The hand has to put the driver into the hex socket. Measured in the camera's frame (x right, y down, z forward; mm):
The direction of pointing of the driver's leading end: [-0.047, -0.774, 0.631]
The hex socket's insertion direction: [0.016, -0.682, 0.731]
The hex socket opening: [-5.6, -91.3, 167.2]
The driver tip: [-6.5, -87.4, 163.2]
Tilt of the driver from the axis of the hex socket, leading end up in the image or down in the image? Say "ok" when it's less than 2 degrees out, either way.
Up
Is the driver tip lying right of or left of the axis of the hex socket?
Left
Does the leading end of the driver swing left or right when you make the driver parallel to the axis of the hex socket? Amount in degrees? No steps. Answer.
Right, 4 degrees
